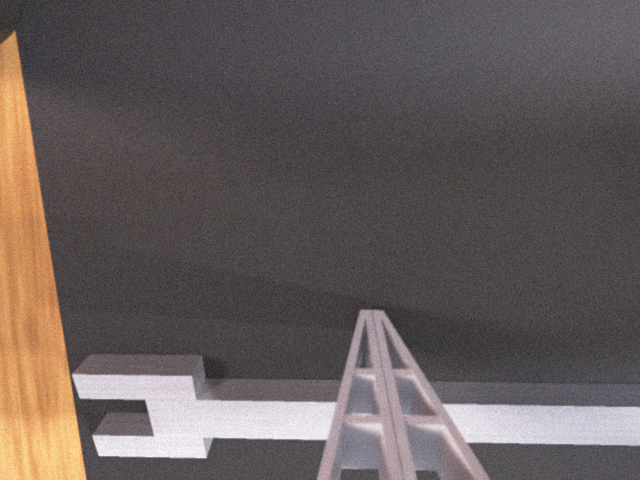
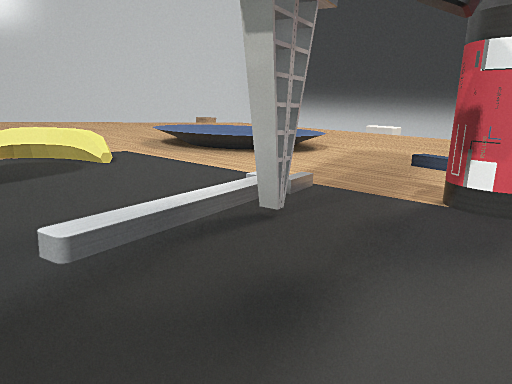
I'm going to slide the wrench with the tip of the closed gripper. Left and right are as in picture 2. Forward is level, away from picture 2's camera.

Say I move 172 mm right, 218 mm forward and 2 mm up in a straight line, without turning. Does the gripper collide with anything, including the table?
Yes
